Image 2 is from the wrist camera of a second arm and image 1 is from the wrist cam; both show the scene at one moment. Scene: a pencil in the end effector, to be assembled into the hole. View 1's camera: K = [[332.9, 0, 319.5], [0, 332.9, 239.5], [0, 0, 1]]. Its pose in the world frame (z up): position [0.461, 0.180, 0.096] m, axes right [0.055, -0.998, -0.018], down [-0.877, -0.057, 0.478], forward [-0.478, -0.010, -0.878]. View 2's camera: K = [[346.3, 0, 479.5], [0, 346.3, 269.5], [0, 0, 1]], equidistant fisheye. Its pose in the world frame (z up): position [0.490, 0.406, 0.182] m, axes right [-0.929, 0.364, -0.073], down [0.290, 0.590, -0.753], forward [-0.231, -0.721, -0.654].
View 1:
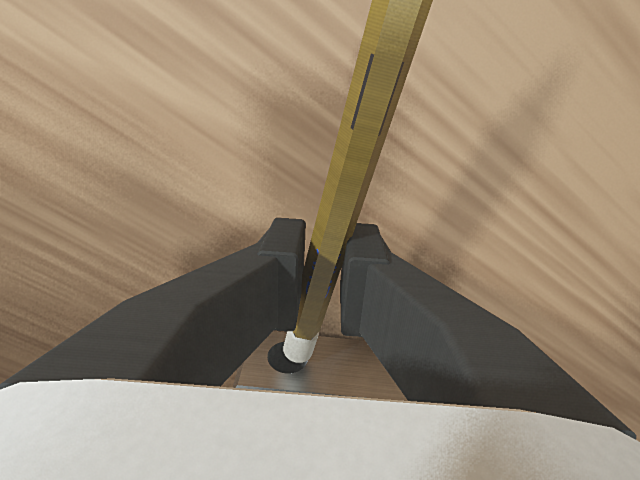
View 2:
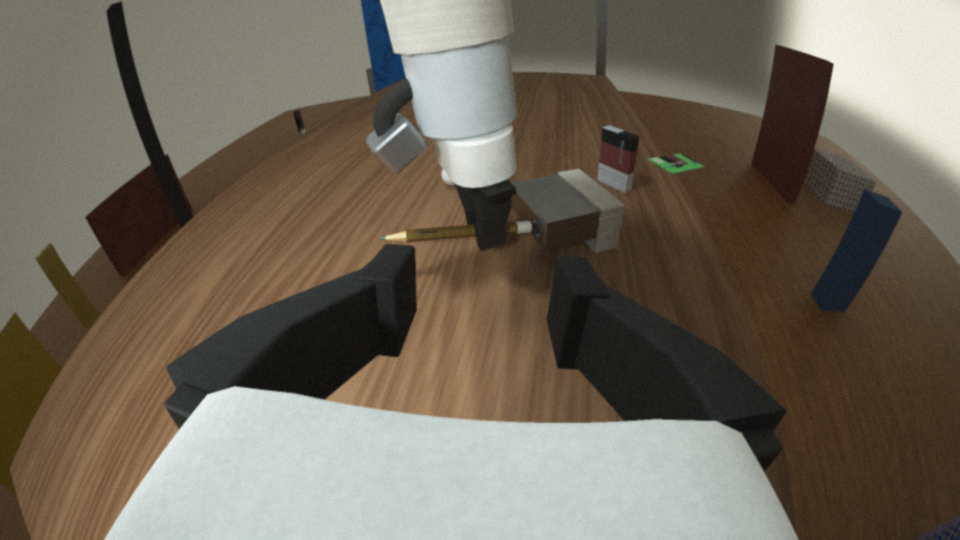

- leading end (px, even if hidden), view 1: (297, 351)
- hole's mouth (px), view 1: (287, 356)
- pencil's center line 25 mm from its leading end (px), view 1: (311, 303)
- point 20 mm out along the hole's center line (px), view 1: (292, 314)
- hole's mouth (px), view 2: (536, 228)
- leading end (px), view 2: (530, 226)
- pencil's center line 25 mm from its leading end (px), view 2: (502, 228)
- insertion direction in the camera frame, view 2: [0.95, -0.25, 0.18]
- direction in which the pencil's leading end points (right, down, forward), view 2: [0.98, -0.09, 0.19]
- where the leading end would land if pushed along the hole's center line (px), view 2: (534, 225)
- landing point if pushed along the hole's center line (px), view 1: (296, 359)
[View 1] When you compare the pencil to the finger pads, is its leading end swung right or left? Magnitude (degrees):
10° left
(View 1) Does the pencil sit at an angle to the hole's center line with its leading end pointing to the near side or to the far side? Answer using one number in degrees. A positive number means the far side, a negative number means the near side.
7
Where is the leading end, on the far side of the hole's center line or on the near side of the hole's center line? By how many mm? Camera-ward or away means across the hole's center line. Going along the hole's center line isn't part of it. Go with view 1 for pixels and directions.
0.9 mm to the near side
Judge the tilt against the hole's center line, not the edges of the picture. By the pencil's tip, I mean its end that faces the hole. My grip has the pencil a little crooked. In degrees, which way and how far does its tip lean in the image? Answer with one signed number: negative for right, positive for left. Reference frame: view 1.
6°
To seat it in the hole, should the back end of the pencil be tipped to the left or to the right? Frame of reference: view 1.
left
